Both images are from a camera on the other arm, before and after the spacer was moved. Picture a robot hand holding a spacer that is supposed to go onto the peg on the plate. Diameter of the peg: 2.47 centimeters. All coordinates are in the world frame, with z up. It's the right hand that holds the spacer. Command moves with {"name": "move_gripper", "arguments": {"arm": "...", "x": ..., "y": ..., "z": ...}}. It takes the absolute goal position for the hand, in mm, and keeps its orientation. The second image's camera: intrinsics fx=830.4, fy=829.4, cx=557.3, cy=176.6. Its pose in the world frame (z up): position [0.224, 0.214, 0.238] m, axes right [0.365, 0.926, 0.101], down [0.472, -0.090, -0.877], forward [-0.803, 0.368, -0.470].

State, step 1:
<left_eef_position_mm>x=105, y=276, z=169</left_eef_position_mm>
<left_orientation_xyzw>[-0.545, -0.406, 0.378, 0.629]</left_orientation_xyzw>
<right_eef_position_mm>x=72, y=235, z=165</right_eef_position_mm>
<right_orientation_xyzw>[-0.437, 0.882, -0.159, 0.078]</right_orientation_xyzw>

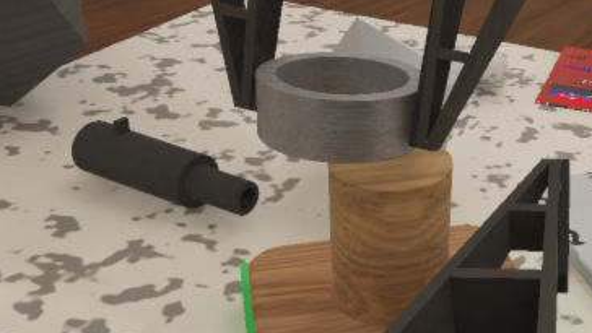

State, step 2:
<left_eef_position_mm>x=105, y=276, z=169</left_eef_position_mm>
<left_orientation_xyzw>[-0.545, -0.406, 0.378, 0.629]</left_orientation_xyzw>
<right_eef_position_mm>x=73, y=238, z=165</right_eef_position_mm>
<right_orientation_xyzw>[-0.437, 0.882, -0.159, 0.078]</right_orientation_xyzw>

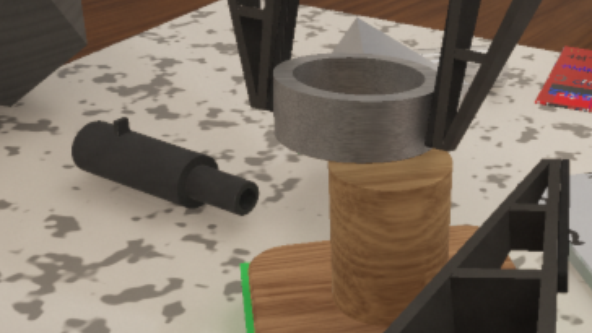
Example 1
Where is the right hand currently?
x=73, y=238, z=165
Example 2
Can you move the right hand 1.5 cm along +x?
{"name": "move_gripper", "arguments": {"arm": "right", "x": 88, "y": 238, "z": 165}}
